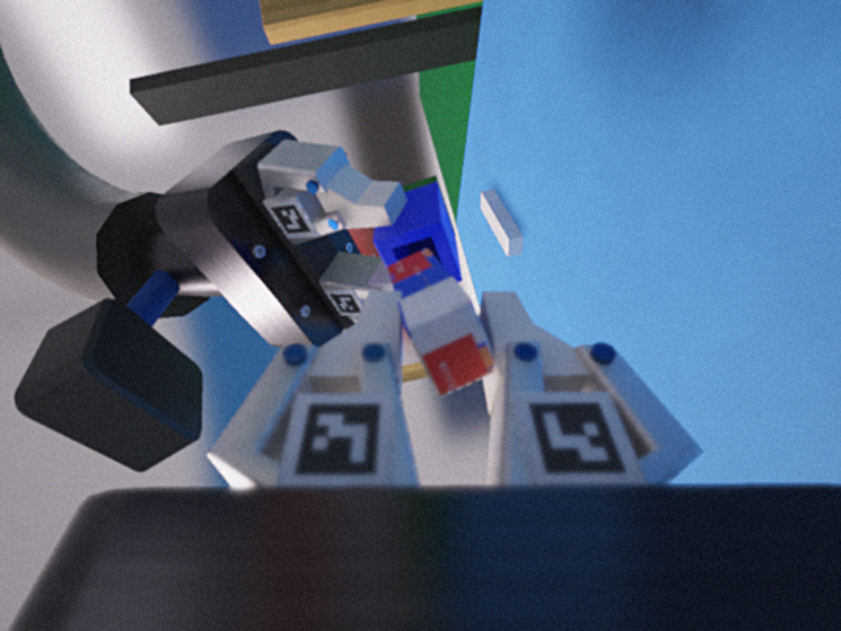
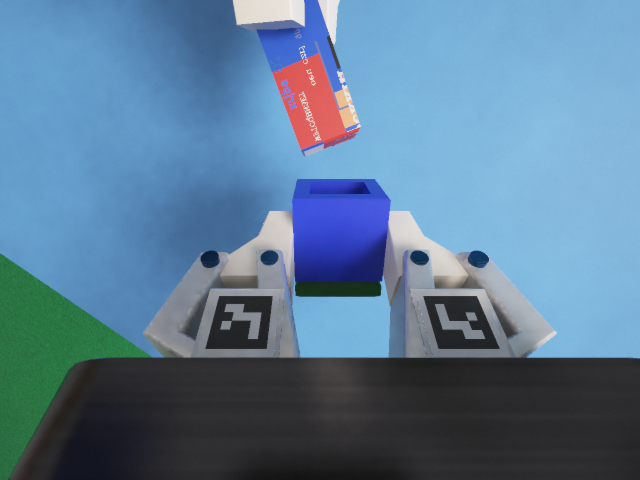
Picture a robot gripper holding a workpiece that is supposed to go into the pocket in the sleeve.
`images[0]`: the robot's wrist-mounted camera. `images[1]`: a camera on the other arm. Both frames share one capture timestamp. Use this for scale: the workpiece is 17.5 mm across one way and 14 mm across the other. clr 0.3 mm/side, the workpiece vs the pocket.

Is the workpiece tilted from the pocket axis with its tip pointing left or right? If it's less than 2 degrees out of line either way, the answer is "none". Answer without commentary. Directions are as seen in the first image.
left

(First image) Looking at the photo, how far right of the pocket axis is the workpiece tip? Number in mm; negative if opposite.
-1

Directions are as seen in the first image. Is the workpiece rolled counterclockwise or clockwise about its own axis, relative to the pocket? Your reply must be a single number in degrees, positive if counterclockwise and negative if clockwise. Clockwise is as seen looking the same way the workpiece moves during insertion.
+2

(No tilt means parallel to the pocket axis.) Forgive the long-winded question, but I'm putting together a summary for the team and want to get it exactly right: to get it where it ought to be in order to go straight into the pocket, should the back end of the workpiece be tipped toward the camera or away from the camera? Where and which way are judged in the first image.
Away

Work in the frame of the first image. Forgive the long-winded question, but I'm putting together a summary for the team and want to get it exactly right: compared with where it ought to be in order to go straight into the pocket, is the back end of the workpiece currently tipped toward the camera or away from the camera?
Toward

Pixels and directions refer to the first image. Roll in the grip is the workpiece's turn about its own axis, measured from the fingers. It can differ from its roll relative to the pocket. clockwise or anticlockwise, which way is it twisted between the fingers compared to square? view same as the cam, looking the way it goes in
anticlockwise

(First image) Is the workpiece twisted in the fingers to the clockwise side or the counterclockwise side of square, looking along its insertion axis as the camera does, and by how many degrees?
the counterclockwise side, 23 degrees

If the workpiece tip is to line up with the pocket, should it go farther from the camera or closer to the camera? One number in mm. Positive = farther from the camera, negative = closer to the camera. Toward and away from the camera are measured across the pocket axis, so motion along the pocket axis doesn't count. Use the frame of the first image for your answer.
+3

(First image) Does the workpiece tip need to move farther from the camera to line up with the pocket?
yes
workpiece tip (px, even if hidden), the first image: [417, 280]
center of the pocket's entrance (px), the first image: [419, 262]
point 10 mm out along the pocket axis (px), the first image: [420, 280]
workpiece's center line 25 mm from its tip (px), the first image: [430, 305]
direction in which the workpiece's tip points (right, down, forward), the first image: [-0.13, -0.33, 0.94]
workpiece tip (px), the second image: [330, 144]
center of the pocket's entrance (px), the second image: [338, 187]
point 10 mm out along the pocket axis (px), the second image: [339, 155]
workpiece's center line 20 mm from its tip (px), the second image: [306, 77]
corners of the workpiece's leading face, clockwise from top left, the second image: [303, 151], [359, 130], [353, 138], [306, 156]
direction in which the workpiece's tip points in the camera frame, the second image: [0.35, 0.93, 0.14]
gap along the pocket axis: 13 mm
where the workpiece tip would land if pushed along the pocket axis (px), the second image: [329, 187]
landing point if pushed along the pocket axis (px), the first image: [417, 256]

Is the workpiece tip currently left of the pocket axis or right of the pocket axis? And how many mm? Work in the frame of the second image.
3 mm left
